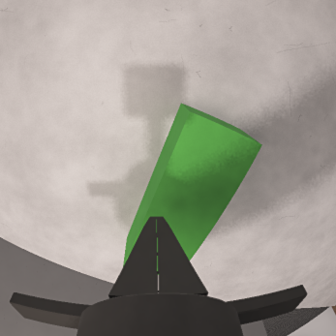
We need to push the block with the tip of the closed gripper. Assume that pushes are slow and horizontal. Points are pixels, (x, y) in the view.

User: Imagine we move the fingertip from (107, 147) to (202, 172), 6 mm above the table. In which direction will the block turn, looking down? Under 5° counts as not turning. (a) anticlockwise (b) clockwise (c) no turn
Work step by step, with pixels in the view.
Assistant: In the view, it goes mostly right.
The center of mass is at (180, 203). Projected to the push's height, it's at (178, 193).
The push's line passes above the center of mass.
Pushing right, above the center of mass, turns it clockwise.
Answer: b
